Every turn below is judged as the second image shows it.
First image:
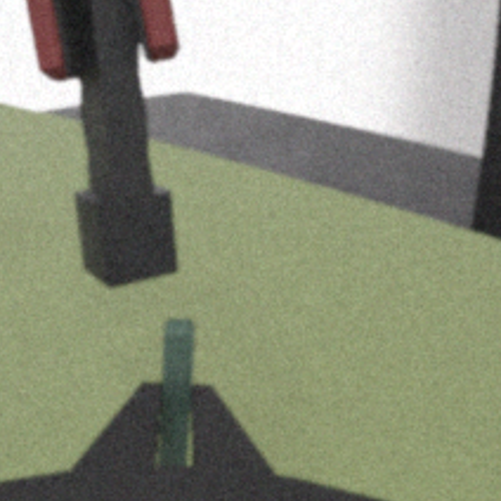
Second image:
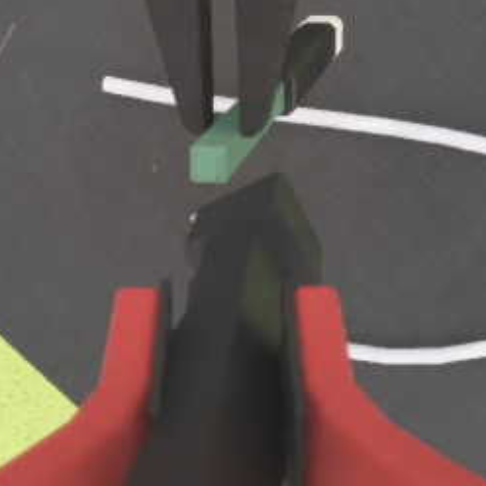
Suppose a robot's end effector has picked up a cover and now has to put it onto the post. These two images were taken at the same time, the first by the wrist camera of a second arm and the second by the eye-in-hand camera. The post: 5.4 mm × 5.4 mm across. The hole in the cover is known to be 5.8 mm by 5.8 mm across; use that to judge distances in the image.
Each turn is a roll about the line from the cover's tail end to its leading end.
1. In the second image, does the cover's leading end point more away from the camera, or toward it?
away
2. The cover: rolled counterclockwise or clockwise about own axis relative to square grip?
counterclockwise
